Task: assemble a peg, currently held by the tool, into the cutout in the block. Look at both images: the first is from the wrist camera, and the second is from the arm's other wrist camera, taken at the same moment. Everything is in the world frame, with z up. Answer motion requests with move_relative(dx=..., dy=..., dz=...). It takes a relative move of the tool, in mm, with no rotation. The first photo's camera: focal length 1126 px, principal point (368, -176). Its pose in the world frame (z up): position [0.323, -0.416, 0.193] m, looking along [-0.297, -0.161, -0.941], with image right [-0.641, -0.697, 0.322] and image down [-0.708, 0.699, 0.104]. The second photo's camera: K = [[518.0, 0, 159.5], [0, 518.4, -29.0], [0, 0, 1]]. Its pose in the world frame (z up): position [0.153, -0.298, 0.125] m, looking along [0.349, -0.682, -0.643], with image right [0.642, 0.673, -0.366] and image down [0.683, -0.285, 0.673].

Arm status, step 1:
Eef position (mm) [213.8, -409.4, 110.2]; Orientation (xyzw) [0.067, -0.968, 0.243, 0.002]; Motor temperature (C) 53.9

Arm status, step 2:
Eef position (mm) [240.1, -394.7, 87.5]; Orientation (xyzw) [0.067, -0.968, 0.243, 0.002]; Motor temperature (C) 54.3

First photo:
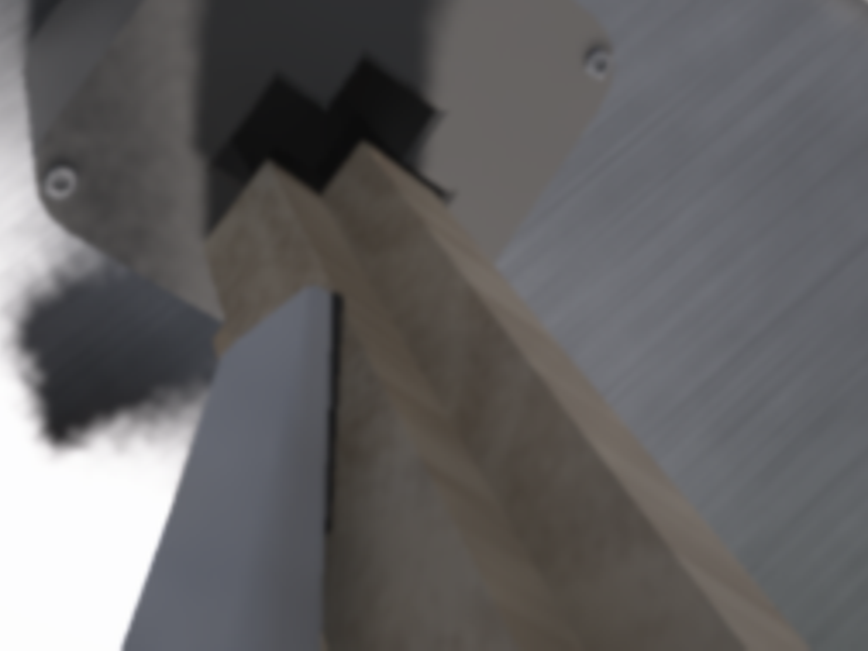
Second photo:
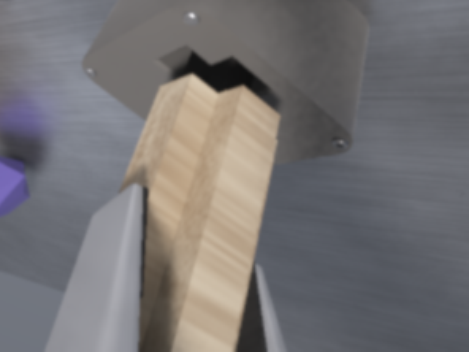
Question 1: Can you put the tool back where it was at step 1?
move_relative(dx=-26.3, dy=-14.7, dz=22.7)
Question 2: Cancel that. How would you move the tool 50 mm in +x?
move_relative(dx=50.0, dy=0.0, dz=0.0)
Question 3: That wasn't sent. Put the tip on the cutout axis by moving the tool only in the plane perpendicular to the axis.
move_relative(dx=1.7, dy=-7.9, dz=0.0)
